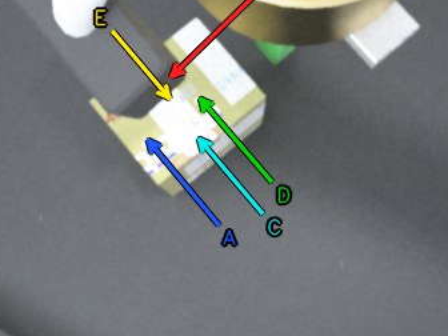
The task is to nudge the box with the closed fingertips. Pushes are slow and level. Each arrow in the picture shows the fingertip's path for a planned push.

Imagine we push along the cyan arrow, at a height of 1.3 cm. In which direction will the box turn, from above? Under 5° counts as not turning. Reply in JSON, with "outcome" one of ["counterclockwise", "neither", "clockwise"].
{"outcome": "neither"}
